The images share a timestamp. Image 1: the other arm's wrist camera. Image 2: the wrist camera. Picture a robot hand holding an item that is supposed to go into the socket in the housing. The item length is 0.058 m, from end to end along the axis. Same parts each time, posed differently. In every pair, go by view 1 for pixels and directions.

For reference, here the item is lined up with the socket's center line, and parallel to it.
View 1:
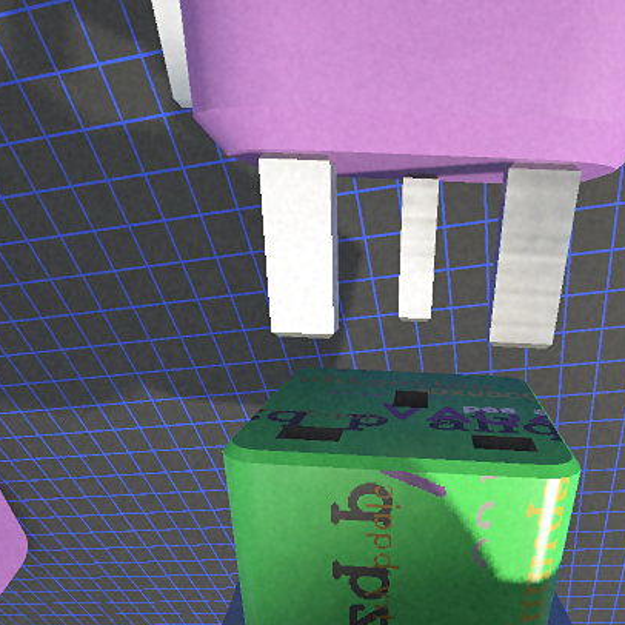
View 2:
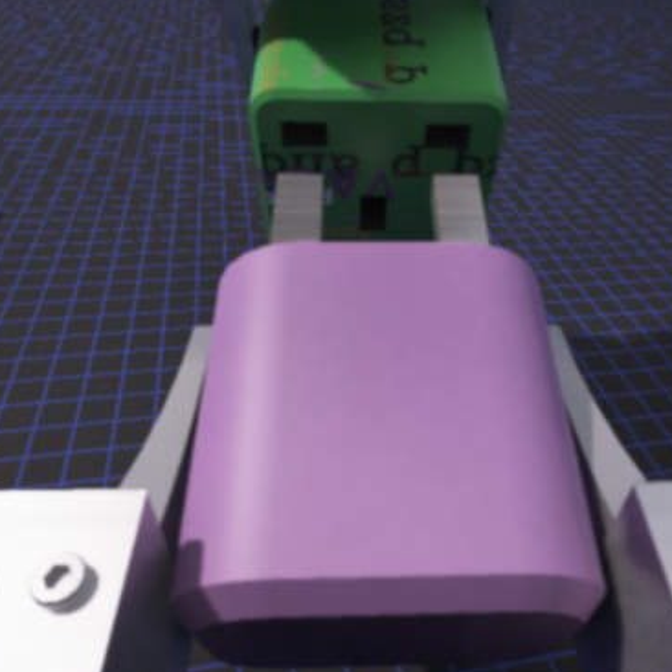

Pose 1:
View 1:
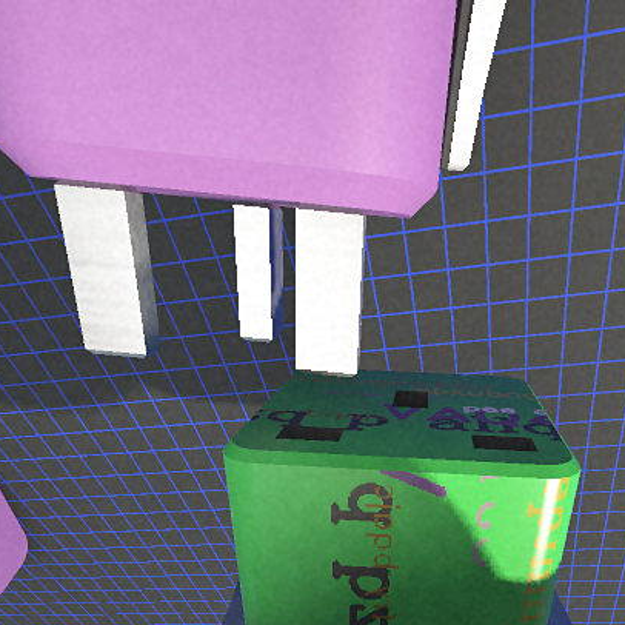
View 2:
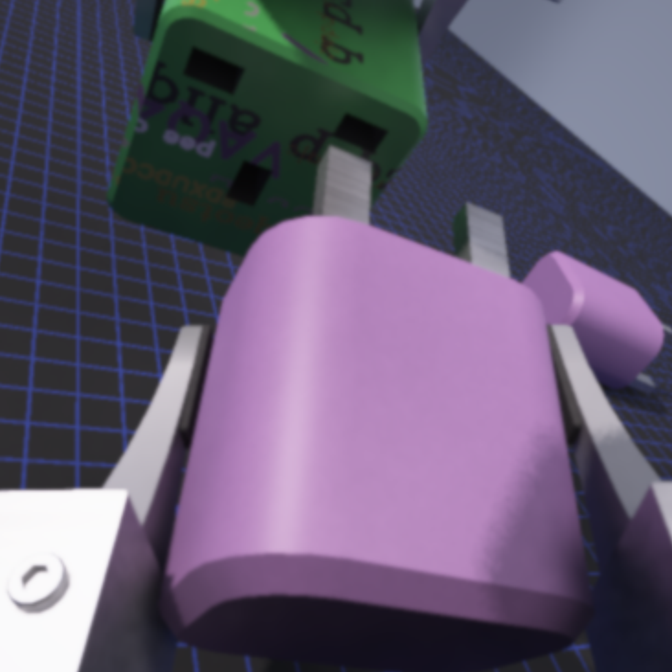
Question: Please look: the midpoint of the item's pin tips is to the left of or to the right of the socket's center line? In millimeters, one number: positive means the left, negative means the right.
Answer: +19.8
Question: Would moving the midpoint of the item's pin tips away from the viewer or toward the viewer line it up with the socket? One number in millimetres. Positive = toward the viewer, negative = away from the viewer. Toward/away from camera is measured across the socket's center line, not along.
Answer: +3.5
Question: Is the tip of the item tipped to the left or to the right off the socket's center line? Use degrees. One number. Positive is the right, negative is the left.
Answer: -3
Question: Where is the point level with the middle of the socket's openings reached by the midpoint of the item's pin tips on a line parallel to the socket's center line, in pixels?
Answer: x=255, y=405

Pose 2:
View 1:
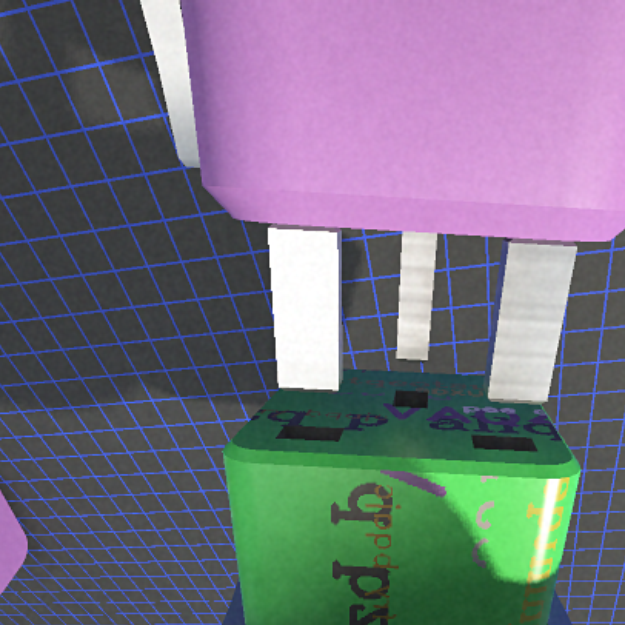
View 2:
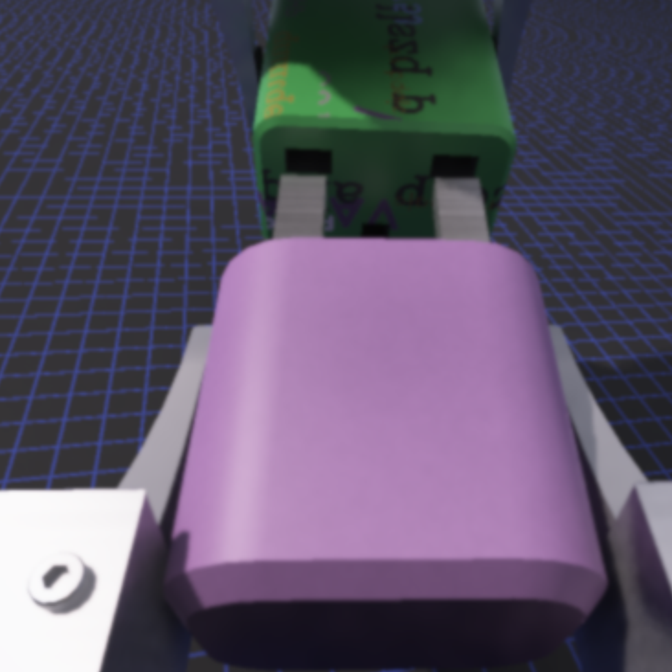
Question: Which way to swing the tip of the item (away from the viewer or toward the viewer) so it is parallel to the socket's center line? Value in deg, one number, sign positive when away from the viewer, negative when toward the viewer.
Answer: -2
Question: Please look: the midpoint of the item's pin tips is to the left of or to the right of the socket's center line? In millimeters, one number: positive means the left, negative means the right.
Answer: -0.1
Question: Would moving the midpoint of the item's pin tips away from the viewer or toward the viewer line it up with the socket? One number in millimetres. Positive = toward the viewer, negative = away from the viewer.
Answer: -0.3
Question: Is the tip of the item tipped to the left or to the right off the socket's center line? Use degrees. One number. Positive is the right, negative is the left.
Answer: -1
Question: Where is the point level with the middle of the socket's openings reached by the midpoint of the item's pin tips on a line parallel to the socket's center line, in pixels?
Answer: x=409, y=414

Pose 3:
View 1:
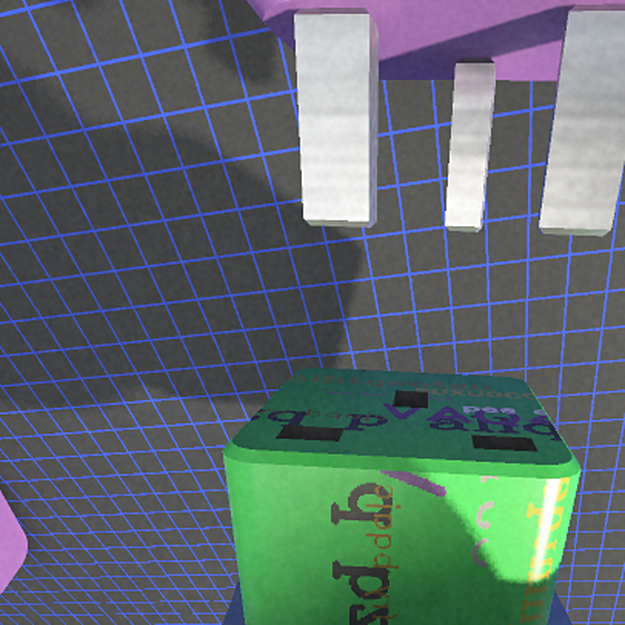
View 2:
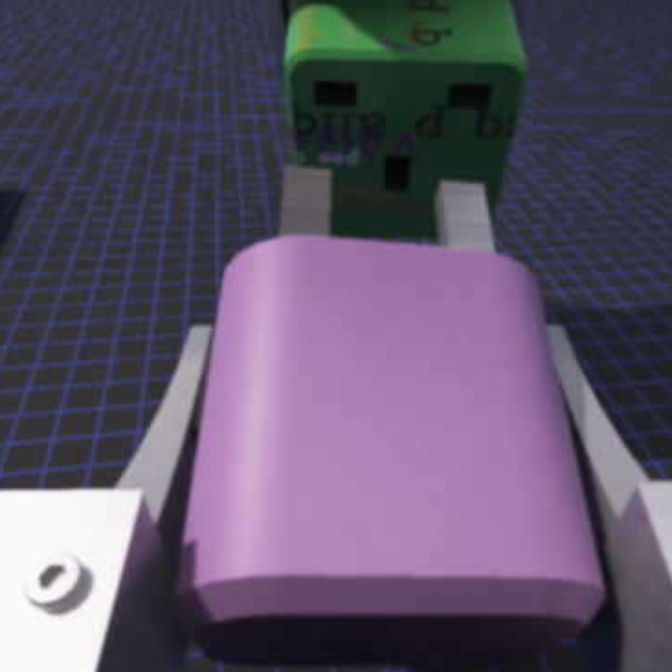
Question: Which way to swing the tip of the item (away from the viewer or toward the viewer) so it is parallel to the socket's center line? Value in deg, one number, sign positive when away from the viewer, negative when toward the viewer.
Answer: 0
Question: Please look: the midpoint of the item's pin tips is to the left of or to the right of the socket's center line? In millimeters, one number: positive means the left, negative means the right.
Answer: -4.6
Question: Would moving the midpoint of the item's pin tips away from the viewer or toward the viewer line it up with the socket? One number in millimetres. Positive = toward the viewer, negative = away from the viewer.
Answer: +0.3
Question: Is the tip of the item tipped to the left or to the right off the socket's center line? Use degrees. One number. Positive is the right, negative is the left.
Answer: 0
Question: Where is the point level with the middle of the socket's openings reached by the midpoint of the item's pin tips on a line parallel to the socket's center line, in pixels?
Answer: x=445, y=415

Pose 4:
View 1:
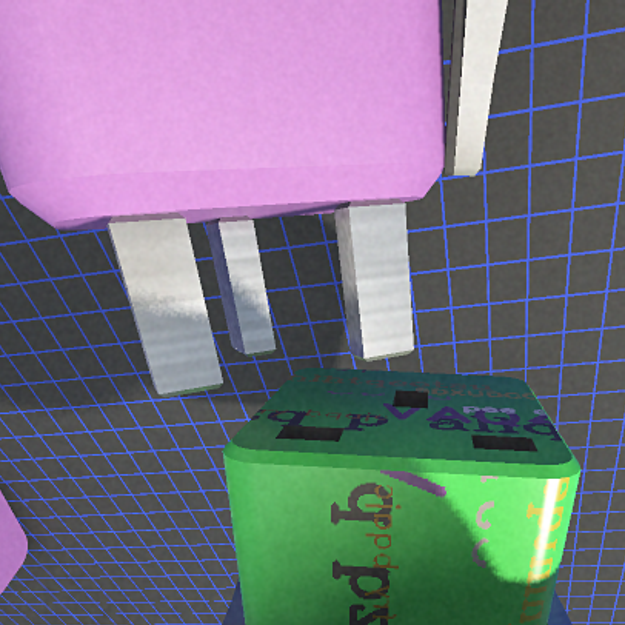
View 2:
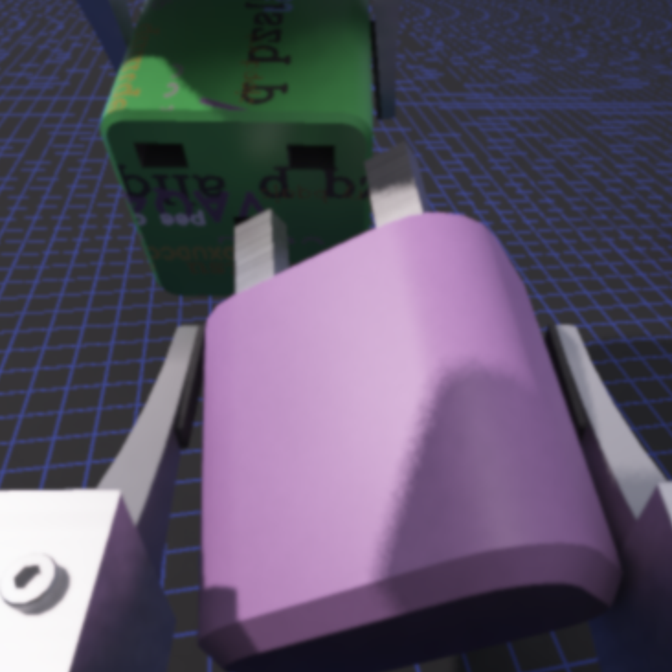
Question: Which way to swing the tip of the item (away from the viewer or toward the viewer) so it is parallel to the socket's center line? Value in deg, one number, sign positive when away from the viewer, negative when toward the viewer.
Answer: +1
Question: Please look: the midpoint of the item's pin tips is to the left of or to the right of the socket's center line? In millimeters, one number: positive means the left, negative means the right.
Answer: +17.5
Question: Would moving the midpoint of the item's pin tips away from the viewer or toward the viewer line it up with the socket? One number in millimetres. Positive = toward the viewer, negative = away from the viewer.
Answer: +2.1
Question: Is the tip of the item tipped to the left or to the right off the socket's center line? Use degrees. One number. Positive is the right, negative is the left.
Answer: +6
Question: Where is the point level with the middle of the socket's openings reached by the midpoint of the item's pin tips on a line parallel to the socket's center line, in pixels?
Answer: x=272, y=408
